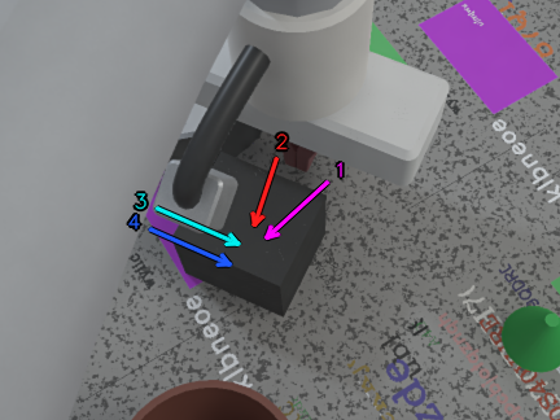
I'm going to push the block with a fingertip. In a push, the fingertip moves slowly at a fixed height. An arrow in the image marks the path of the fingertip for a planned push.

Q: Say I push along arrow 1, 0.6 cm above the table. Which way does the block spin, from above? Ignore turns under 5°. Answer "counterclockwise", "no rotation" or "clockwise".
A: no rotation
